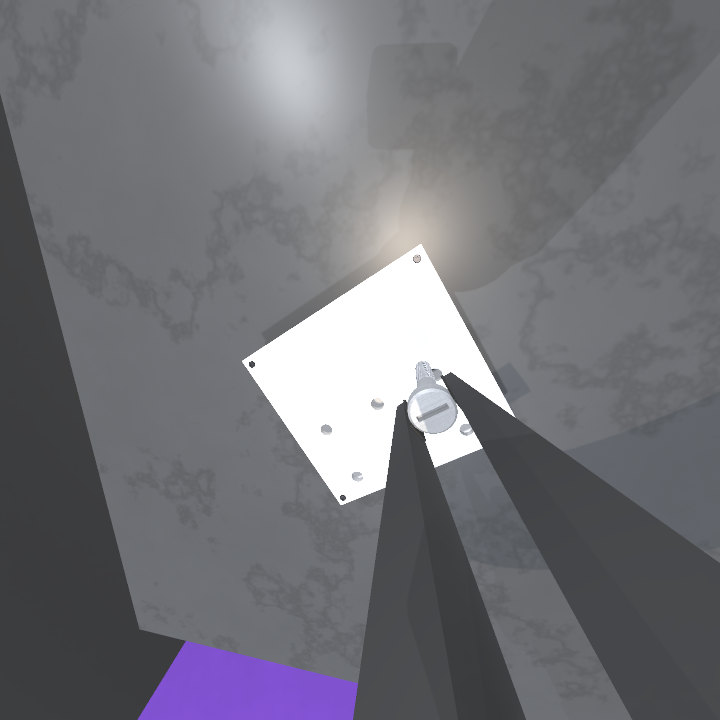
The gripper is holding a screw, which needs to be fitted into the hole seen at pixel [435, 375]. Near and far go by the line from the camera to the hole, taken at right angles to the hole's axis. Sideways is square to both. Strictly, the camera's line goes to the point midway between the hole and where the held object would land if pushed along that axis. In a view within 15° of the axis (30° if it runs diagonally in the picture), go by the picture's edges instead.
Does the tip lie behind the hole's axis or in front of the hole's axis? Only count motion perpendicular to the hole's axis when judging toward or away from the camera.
In front

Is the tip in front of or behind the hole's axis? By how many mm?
In front, 13 mm

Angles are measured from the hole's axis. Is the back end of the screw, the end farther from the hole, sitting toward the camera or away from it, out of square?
Toward the camera
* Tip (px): (422, 367)
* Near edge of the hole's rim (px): (433, 368)
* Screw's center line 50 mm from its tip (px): (430, 405)
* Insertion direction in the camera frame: [0.16, -0.25, 0.96]
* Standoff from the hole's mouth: 22 mm
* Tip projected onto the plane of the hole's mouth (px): (420, 357)
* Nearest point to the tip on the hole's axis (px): (440, 388)
